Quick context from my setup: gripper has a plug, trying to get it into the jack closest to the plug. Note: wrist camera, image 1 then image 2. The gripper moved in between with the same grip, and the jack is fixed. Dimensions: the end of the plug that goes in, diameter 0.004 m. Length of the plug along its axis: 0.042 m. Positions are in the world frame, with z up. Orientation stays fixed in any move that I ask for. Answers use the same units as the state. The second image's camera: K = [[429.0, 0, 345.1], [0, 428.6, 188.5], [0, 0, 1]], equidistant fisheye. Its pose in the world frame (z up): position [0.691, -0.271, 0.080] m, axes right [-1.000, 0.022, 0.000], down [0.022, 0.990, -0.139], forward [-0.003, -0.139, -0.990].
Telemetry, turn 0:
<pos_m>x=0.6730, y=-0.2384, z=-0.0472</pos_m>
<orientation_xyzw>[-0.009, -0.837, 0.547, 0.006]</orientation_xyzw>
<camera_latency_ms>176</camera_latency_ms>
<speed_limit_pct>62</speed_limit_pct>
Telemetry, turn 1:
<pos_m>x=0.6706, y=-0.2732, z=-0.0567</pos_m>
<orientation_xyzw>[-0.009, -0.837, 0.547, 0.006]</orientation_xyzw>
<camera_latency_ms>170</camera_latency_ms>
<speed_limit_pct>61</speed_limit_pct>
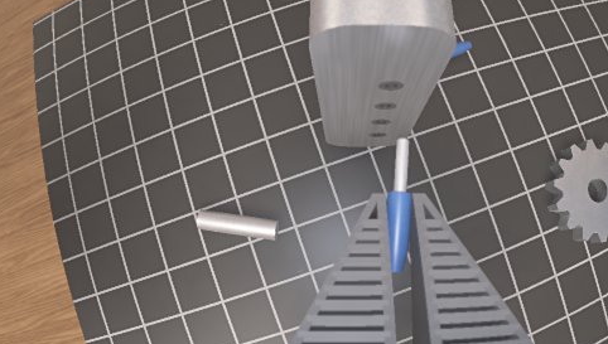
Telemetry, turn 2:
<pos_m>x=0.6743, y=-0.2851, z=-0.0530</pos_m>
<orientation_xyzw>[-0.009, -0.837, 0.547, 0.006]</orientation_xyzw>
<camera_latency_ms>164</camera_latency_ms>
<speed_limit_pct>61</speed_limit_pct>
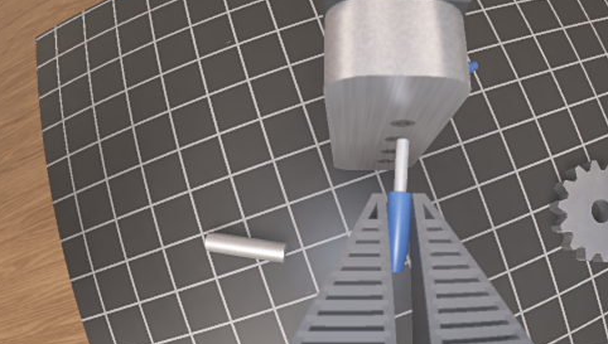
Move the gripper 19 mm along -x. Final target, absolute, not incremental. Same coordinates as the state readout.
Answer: x=0.6553, y=-0.2851, z=-0.0530
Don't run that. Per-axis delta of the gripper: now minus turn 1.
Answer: x=0.0037, y=-0.0119, z=0.0037
